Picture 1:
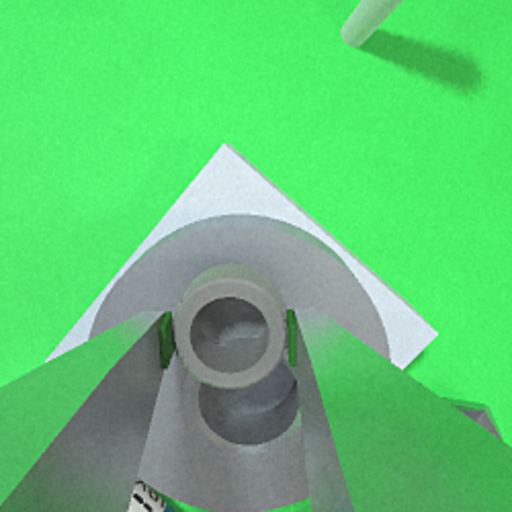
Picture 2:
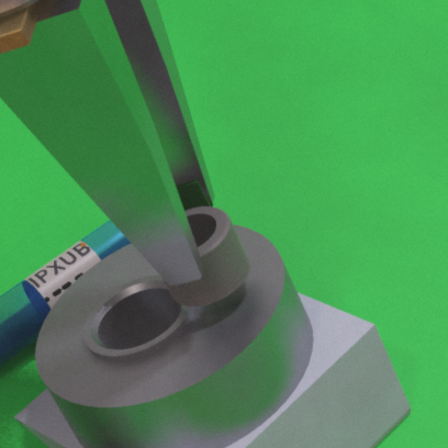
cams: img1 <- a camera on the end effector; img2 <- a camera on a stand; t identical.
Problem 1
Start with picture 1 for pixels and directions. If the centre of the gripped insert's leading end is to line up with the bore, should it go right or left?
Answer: right

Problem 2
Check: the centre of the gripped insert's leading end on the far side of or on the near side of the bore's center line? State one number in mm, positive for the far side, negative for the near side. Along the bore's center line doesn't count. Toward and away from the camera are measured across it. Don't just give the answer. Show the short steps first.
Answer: Picture 1: leading end at [232, 314], bore at [249, 401]
Picture 2: leading end at [210, 277], bore at [137, 314]
Let g be the gap along the axis, d the offset away from picture 1's camera, and s the offset to the right in picture 1
s ≈ -7.1 mm
In picture 1 it looks -25.4 mm out along the axis: 0.39 g + 0.92 d + 0.04 s = -25.4
In picture 2 it looks -0.2 mm out along the axis: 0.82 g + 0.29 d - 0.49 s = -0.2
Solving: g = 6.1 mm, d = -29.9 mm
So: -29.9

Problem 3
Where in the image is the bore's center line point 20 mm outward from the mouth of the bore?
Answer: [248, 429]

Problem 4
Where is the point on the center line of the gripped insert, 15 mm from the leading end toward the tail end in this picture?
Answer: [230, 329]

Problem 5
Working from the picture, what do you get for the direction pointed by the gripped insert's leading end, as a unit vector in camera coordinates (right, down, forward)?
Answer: [-0.02, -0.27, 0.96]

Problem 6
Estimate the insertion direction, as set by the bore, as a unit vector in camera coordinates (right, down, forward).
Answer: [-0.02, -0.27, 0.96]

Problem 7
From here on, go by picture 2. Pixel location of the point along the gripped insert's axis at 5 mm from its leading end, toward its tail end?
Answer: [205, 266]

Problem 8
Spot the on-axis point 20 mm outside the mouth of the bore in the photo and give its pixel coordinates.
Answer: [115, 274]

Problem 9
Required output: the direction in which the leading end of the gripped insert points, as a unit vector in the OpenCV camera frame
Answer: [0.34, 0.73, 0.59]

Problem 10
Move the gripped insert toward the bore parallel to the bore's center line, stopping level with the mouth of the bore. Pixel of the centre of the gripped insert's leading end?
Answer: [216, 289]

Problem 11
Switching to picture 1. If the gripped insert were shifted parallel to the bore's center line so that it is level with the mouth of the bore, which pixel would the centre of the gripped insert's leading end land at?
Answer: [233, 309]

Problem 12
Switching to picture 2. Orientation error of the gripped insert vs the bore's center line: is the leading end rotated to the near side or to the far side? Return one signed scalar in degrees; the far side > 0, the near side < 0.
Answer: 0
